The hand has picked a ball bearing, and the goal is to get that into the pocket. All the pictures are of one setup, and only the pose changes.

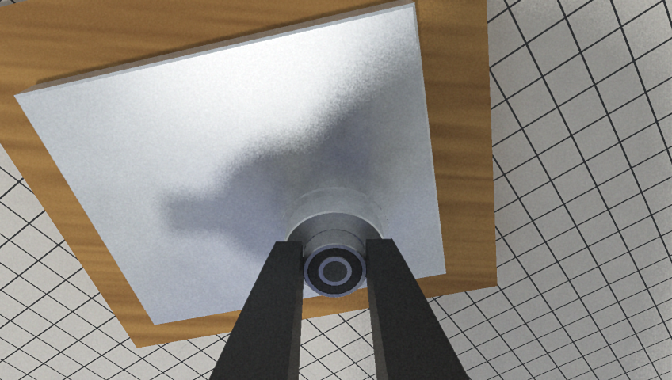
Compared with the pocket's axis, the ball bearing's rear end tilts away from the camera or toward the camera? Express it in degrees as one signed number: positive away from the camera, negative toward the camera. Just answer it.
-7
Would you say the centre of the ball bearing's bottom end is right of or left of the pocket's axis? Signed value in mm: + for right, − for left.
-0.2
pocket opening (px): (334, 254)
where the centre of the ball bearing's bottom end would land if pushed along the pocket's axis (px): (334, 254)
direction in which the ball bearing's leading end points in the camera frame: [-0.04, -0.40, 0.92]

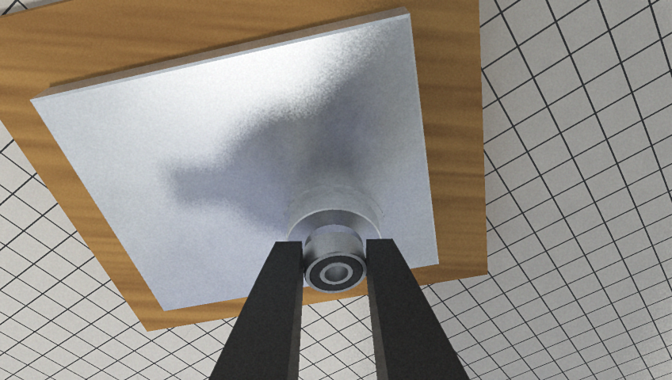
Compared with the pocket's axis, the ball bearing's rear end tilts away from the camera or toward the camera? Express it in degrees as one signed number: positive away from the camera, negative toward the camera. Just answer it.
7
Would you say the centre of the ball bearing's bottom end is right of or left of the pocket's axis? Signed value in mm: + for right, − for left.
-0.3
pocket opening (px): (333, 247)
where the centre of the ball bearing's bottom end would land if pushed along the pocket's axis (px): (332, 236)
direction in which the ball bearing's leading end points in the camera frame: [-0.14, -0.63, 0.76]

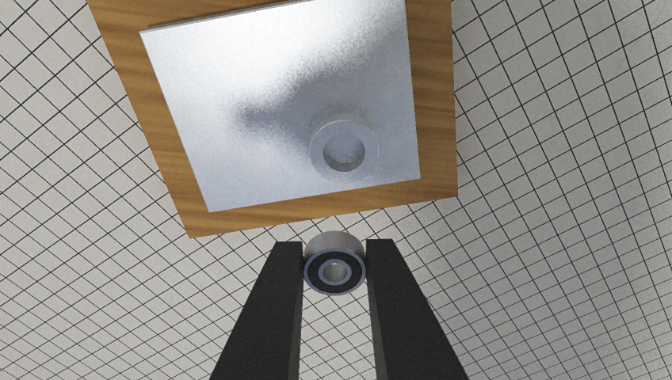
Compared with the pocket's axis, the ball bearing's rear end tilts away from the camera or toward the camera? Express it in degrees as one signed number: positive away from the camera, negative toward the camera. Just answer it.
0
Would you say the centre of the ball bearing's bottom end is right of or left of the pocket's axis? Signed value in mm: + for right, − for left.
-5.2
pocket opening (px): (344, 153)
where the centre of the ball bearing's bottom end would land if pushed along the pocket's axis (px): (331, 152)
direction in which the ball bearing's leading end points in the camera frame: [-0.02, -0.51, 0.86]

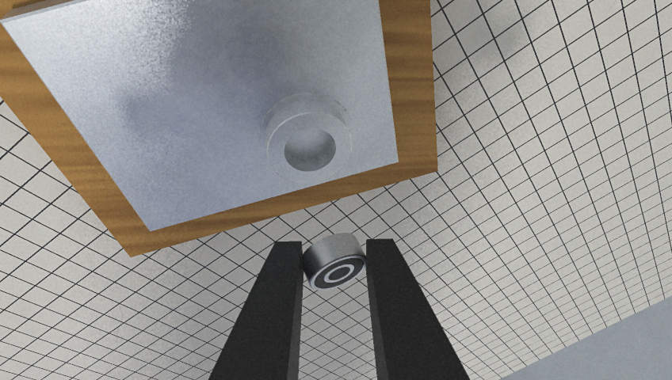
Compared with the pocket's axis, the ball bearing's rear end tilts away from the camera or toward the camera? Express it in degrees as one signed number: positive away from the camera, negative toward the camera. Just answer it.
14
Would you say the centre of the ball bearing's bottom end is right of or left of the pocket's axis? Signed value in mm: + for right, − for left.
-2.0
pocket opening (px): (310, 150)
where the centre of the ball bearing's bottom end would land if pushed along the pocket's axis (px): (308, 168)
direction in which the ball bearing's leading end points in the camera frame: [-0.39, -0.74, 0.55]

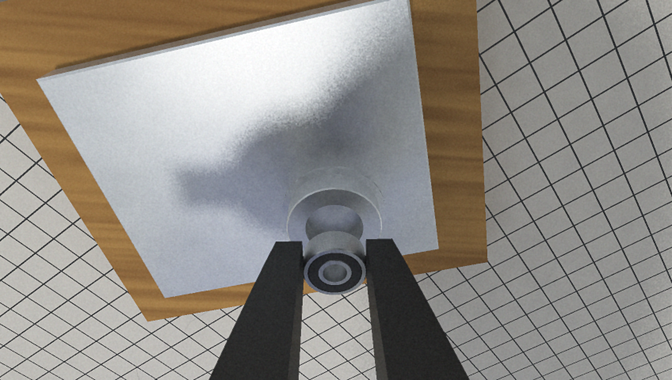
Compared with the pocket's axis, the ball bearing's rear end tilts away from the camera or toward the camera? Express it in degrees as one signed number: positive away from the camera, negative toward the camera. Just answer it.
2
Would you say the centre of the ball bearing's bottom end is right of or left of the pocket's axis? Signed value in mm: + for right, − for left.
-0.2
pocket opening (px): (334, 229)
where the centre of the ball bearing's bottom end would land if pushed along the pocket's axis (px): (333, 229)
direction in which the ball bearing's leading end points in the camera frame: [-0.03, -0.55, 0.83]

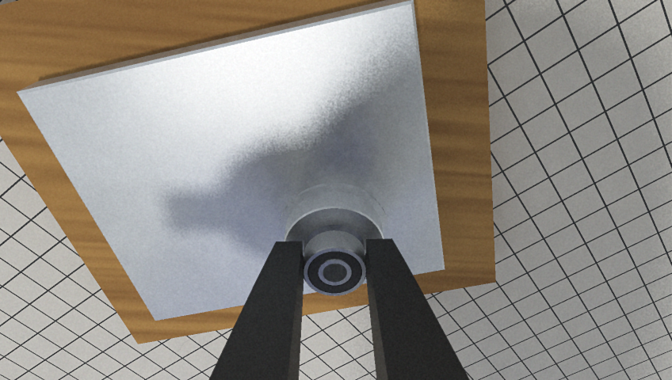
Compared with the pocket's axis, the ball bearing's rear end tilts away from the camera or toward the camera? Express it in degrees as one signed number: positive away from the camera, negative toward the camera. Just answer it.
0
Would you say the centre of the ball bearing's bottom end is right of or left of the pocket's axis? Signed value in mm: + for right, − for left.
0.0
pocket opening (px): (334, 250)
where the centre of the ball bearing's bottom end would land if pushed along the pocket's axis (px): (334, 250)
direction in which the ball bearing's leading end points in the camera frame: [-0.02, -0.51, 0.86]

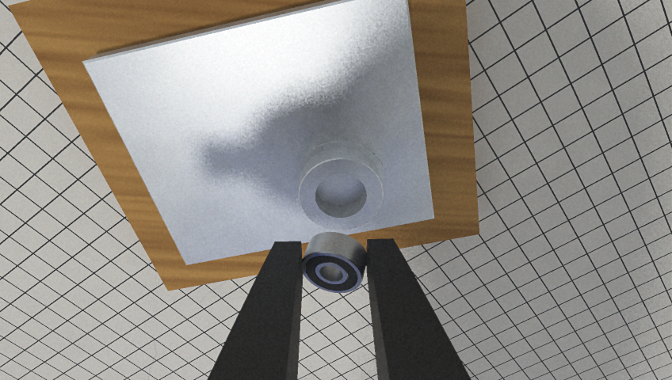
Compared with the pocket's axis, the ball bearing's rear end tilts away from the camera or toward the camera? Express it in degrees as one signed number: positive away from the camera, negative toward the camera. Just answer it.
10
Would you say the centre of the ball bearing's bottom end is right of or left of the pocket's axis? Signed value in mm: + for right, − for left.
-1.9
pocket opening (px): (341, 196)
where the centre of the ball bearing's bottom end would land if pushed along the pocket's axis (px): (335, 196)
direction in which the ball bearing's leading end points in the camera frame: [0.23, -0.64, 0.73]

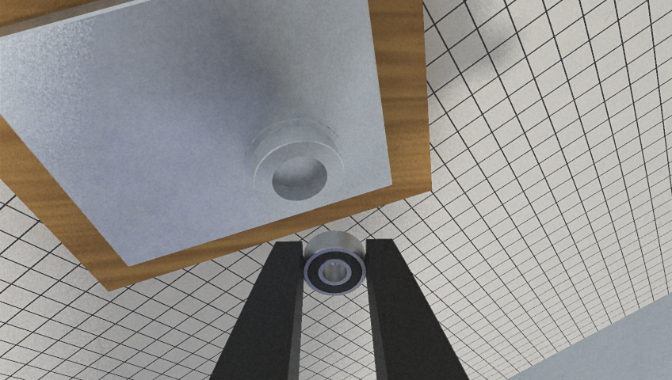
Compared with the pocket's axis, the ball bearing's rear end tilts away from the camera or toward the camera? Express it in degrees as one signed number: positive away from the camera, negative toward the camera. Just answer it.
-12
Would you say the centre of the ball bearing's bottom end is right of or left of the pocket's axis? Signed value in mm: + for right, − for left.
3.2
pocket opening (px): (300, 179)
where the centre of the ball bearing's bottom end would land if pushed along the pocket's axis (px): (314, 193)
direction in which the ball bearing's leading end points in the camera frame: [-0.02, -0.51, 0.86]
